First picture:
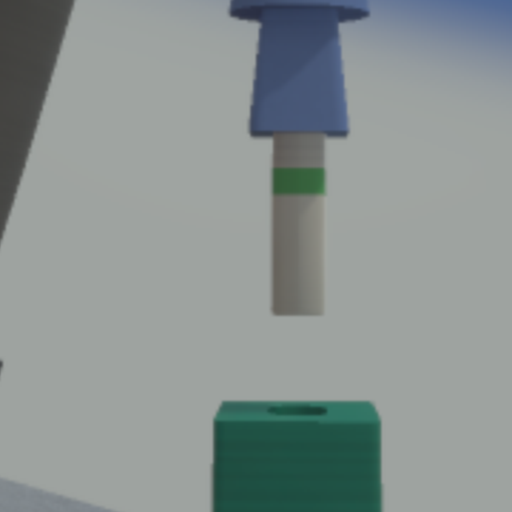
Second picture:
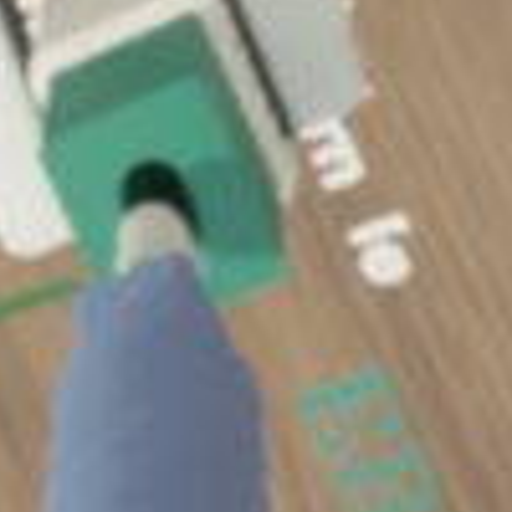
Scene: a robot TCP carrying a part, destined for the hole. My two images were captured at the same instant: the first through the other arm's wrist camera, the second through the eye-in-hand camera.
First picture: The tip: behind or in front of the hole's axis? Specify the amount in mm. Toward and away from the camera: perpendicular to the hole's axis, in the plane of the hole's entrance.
0.1 mm behind
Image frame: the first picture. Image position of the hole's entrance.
(297, 410)
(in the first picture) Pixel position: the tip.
(298, 313)
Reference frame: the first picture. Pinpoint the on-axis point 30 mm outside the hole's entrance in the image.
(299, 66)
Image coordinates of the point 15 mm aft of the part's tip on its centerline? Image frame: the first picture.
(298, 142)
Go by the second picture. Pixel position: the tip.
(161, 254)
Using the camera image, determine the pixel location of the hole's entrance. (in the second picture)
(161, 211)
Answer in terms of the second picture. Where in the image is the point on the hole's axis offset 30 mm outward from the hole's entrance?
(158, 384)
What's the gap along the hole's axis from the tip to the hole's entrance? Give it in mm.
8.0 mm
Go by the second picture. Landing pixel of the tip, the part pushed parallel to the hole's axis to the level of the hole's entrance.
(162, 213)
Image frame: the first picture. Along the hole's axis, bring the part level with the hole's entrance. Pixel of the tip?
(297, 410)
